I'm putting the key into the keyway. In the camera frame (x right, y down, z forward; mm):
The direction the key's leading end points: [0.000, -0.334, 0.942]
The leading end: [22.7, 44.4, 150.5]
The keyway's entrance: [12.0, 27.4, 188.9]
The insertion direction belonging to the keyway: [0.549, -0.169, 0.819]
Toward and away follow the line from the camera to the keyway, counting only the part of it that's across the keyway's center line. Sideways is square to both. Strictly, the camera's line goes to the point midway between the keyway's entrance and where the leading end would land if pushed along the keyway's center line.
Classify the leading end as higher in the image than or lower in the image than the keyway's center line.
lower
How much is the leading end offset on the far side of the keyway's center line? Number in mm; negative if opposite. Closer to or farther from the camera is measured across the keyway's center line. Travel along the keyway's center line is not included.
-16.6
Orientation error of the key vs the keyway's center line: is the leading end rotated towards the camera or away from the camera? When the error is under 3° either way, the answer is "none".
away
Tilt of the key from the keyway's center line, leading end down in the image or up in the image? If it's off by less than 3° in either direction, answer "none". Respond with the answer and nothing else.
up
